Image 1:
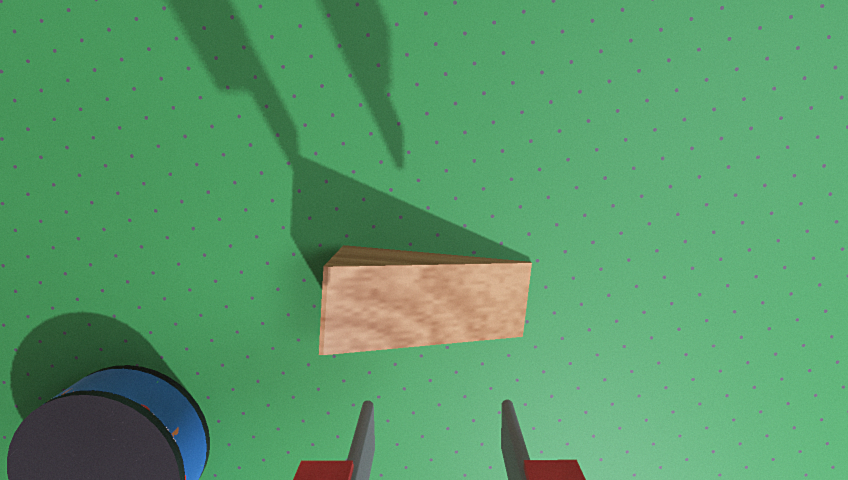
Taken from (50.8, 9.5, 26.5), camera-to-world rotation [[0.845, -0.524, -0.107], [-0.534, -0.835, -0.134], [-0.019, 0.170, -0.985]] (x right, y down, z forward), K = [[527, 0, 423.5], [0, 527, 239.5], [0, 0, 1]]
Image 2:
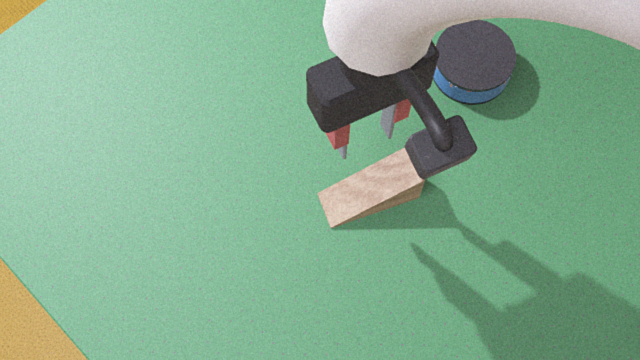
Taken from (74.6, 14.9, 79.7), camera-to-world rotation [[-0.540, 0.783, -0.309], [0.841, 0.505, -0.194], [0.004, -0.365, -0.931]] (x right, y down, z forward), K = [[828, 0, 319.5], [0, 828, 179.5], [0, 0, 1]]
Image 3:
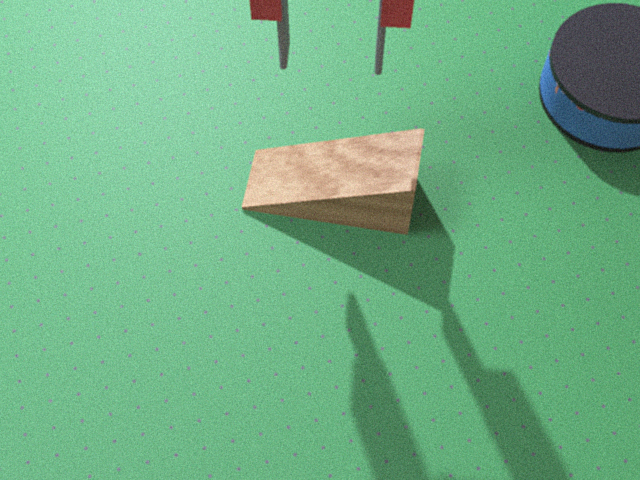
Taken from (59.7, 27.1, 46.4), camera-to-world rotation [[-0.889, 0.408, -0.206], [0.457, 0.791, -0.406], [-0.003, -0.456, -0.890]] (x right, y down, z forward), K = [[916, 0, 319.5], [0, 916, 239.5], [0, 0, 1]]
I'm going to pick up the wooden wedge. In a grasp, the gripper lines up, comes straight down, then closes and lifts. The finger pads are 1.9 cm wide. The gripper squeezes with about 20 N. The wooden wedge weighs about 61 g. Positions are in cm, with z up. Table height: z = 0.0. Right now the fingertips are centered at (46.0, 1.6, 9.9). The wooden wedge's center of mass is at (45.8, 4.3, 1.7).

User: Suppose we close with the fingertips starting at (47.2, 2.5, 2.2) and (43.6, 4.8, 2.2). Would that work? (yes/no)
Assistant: no
